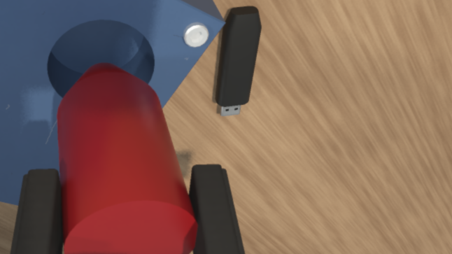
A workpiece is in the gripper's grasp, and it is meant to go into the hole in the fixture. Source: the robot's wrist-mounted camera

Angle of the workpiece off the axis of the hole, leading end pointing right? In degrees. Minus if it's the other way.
-0.1
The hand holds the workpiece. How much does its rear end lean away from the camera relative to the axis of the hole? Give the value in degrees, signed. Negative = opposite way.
-0.1
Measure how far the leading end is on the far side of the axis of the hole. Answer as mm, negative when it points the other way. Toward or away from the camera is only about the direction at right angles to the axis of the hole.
1.5
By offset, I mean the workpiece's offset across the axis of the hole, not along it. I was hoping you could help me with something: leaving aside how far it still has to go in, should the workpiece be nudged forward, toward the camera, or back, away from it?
forward
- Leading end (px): (103, 79)
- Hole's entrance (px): (101, 68)
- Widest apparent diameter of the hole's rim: 108 px
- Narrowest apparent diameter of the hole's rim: 89 px
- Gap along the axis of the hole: 2.8 mm
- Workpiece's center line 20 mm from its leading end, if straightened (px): (112, 134)
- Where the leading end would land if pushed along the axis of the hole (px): (102, 73)
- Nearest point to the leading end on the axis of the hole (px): (103, 74)
